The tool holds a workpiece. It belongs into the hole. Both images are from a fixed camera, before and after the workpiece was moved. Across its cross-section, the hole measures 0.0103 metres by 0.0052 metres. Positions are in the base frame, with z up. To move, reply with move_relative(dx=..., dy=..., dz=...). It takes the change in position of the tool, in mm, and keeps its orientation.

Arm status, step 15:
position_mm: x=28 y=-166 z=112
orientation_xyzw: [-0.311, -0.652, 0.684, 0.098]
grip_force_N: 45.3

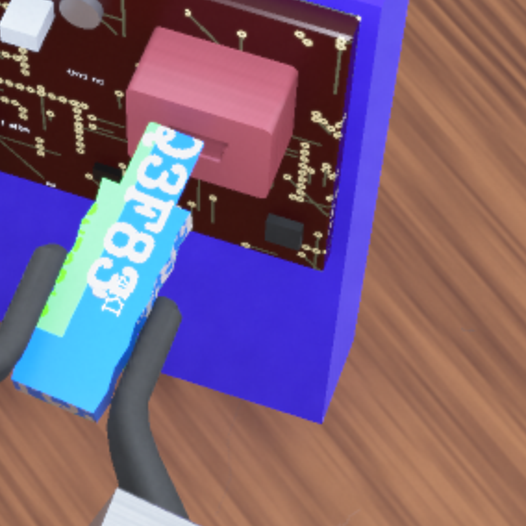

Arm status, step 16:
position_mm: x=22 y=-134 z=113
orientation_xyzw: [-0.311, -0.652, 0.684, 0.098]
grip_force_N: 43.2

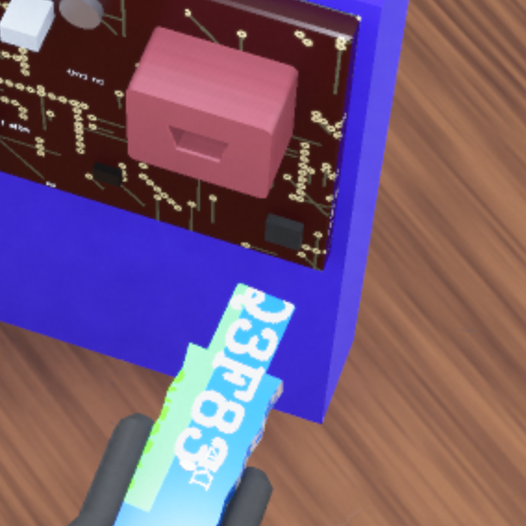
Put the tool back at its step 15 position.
move_relative(dx=6, dy=-32, dz=-1)
